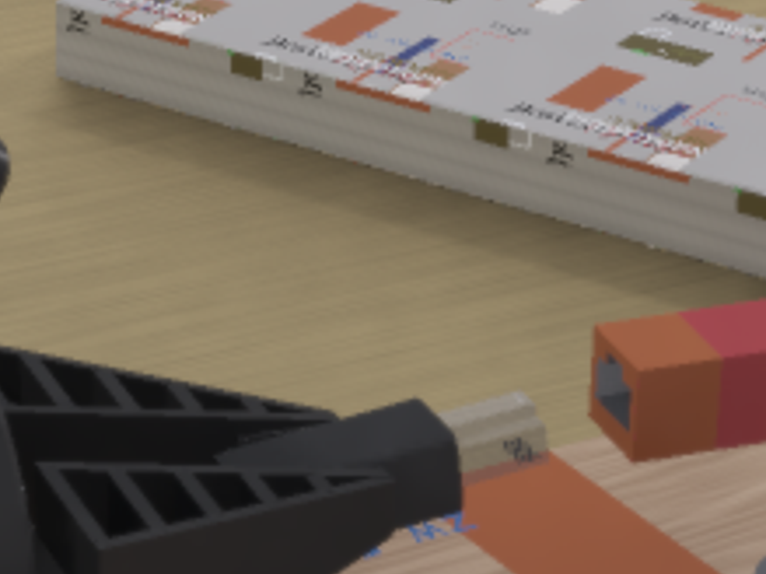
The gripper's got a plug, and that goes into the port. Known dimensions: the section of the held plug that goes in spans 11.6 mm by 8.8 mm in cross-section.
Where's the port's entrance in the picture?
(613, 393)
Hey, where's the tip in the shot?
(532, 427)
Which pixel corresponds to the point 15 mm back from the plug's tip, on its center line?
(442, 453)
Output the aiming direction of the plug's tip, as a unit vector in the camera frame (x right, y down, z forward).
[0.95, -0.26, 0.18]
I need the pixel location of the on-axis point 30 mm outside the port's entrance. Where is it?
(427, 422)
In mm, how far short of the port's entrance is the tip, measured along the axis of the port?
9.1 mm
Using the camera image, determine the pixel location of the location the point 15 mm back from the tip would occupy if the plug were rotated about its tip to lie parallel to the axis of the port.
(441, 441)
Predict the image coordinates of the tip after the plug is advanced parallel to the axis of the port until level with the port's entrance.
(587, 419)
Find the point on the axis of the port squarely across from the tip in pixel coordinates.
(557, 402)
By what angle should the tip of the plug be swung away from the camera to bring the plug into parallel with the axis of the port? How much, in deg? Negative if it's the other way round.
3
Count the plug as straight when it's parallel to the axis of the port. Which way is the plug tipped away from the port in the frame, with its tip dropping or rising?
rising
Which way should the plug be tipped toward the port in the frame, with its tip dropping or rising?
dropping
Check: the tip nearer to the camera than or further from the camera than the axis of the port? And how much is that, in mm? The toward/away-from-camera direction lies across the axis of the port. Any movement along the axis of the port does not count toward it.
11.3 mm further
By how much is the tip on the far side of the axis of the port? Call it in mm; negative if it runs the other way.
11.3
